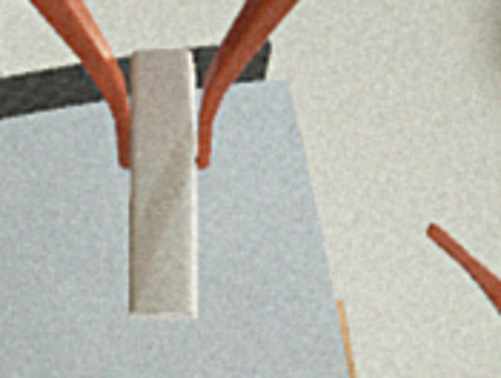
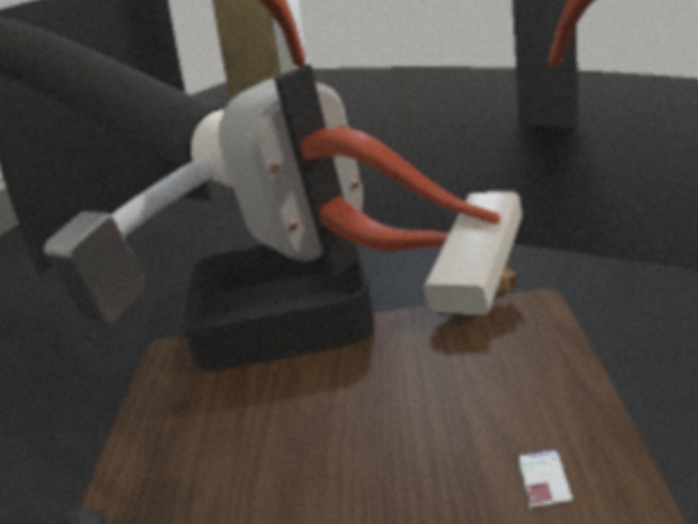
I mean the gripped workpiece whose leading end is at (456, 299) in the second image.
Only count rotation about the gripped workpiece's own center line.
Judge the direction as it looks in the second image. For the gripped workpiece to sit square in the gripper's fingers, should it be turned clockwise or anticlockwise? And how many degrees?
5 deg clockwise
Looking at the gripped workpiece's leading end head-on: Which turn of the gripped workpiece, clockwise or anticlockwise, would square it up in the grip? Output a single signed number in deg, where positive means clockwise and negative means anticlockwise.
5
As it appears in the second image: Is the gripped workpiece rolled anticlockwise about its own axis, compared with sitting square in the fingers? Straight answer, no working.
Yes
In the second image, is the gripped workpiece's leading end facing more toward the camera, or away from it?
Toward
